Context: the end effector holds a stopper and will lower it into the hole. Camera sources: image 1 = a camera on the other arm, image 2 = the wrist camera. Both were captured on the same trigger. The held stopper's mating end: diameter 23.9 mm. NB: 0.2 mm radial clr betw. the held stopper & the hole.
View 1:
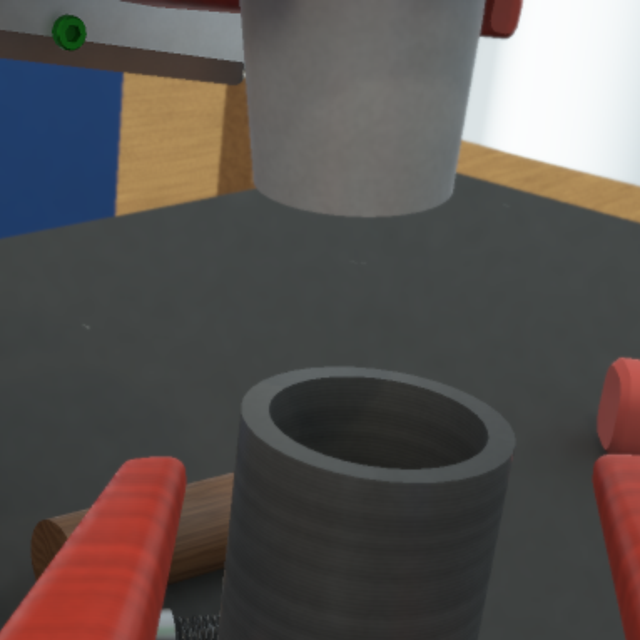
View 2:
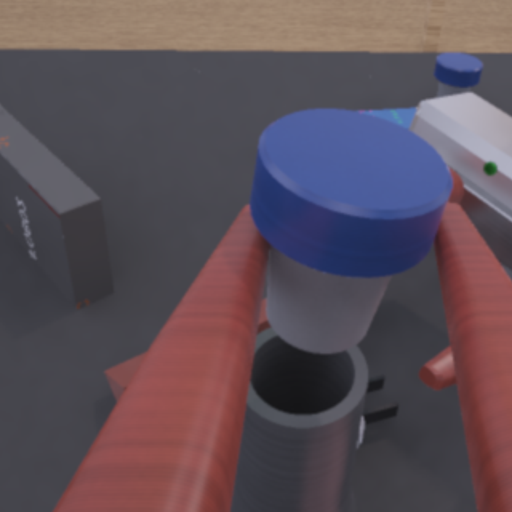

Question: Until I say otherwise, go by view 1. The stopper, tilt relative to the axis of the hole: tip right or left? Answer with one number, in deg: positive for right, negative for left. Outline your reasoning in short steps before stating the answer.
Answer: Tip at (353, 183)
10 mm back along its center line: (358, 87)
If it were straight, that would be at (365, 86)
The difference has a component of 7.5 px left
At about 9.9 px/mm, that's 7.5 / 9.9 = 0.8 mm
Its top leans asin(0.8 / 10) = 5° that way, so its tip points right
So: +5
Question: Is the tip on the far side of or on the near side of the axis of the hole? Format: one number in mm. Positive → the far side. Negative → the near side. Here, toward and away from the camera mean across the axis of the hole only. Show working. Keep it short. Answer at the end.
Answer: View 1: tip at (353, 183), hole at (379, 419)
View 2: tip at (317, 312), hole at (302, 370)
Let g be the gap along the axis, d the offset away from view 1's camera, and s the offset to the right in view 1
s ≈ -6.2 mm
In view 1 it looks 24.0 mm out along the axis: 0.92 g + 0.4 d + 0.01 s = 24.0
In view 2 it looks 11.1 mm out along the axis: 0.65 g - 0.53 d + 0.55 s = 11.1
Solving: g = 24.8 mm, d = 3.1 mm
So: +3.1
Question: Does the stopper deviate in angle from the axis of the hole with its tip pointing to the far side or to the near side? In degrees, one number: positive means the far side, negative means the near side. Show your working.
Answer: Tip at (353, 183)
10 mm back along its center line: (358, 87)
If it were straight, that would be at (365, 86)
The difference has a component of 1.4 px to the near side
At about 1.62 px/mm, that's 1.4 / 1.62 = 0.9 mm
Its top leans asin(0.9 / 10) = 5° that way, so its tip points to the far side
So: +5
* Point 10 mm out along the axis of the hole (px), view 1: (391, 334)
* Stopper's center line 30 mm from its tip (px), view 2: (349, 190)
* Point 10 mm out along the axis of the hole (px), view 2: (305, 339)
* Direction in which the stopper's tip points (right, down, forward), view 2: [-0.21, 0.83, 0.52]
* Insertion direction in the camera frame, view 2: [-0.10, 0.84, 0.53]
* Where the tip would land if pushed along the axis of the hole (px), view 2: (310, 394)
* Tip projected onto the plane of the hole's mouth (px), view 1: (325, 401)
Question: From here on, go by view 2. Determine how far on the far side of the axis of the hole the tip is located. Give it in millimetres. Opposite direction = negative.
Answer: -6.5
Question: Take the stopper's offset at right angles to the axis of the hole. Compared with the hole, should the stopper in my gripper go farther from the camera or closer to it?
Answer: It should go farther from the camera.
